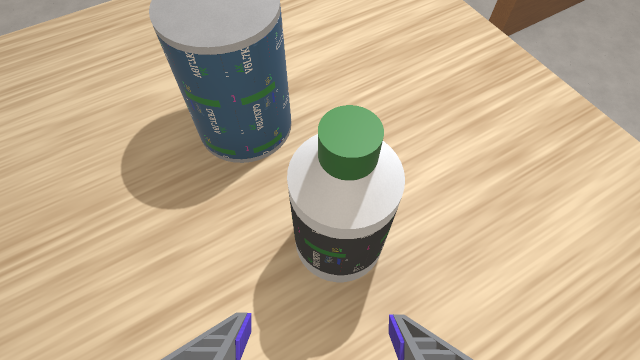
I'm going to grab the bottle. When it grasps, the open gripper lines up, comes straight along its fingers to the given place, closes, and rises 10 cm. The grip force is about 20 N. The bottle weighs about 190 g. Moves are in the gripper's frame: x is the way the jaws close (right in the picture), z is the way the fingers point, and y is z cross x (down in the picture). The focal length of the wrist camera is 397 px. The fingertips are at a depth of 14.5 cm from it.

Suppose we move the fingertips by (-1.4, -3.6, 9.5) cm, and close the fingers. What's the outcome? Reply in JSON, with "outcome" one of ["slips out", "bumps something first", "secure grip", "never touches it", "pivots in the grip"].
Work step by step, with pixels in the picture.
Open fingertips: (256, 195) and (340, 196)
Their height above the table: 4.4 cm
Way in: a finger hits the bottle at (346, 203).
Answer: {"outcome": "bumps something first"}
